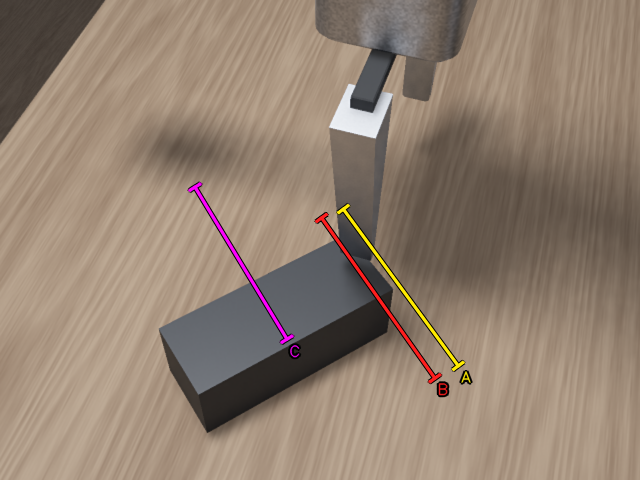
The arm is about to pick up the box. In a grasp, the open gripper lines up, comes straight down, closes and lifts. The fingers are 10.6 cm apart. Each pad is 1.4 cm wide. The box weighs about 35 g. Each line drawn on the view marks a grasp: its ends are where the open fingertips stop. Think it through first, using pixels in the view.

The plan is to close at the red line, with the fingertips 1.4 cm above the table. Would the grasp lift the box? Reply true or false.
Open fingertips: (321, 217) and (434, 378)
Way in: clear.
The fingers overlap it by 2.4 cm from their tips.
Width at the pads: 3.7 cm
Once gripped, the pads press on it head-on.
Weight: about 35 g
Center of mass: (279, 330), 4.9 cm horizontally from the middle of where it's gripped
The pads can hold that.
Answer: true
